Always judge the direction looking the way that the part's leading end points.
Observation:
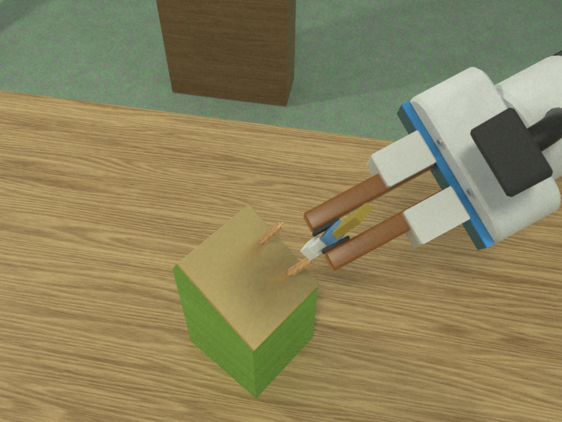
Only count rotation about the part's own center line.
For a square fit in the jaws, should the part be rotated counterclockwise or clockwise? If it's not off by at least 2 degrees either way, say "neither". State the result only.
clockwise
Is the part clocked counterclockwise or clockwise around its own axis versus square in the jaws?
counterclockwise
